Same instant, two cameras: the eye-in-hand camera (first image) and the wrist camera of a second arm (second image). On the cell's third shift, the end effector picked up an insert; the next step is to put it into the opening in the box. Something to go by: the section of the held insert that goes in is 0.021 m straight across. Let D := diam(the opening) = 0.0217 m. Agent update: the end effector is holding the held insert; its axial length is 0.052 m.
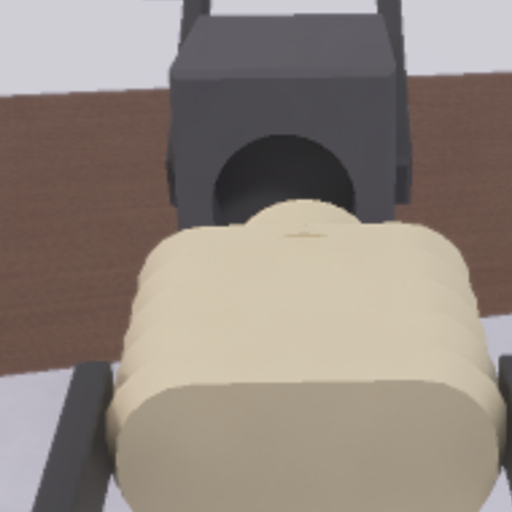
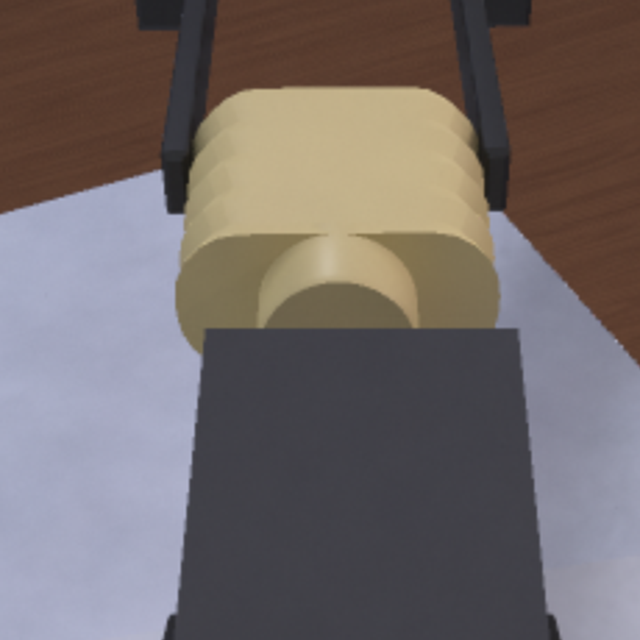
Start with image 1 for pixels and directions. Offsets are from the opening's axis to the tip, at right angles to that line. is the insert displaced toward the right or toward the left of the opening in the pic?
toward the right

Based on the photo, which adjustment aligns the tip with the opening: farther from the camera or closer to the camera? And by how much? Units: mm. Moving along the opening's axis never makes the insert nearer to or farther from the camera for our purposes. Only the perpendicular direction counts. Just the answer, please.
Closer, 2 mm

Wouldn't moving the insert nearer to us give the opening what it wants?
Yes

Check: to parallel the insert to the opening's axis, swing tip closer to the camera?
No

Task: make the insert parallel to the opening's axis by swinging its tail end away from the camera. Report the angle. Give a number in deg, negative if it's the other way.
-5
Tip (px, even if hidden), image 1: (303, 271)
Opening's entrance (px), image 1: (284, 207)
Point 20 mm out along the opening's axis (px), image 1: (280, 246)
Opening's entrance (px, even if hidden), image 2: (363, 459)
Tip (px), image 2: (338, 350)
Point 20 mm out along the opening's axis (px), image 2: (363, 346)
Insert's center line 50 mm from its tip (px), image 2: (336, 155)
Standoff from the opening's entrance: 22 mm
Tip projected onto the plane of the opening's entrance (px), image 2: (336, 476)
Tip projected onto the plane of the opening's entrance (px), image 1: (305, 224)

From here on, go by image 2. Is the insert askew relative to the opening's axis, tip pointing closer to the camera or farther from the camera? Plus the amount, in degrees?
Closer, 5°

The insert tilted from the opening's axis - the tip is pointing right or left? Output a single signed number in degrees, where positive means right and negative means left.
1
